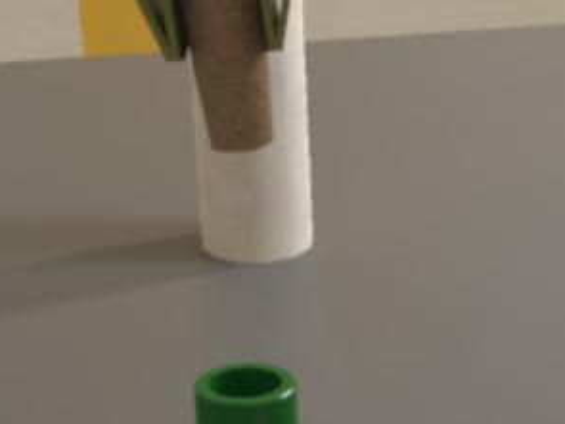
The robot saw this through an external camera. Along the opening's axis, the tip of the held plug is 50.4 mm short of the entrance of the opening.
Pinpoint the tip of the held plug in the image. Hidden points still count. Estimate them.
(242, 142)
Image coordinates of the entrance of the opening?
(245, 382)
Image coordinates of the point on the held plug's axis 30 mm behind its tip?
(221, 7)
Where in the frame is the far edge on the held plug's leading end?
(241, 132)
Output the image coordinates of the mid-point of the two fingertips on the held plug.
(227, 45)
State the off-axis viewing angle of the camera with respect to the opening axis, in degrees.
65.8 deg
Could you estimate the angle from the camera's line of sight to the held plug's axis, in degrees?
71.8 deg
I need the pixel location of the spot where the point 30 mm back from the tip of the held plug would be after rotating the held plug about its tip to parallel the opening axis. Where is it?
(234, 6)
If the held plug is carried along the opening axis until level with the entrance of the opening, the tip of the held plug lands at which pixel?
(254, 353)
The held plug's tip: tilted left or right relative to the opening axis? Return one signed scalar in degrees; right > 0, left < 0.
+5.3
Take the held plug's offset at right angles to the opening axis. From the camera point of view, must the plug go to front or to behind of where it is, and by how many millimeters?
To front, 16.1 mm
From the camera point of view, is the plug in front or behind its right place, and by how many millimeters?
Behind, 16.1 mm
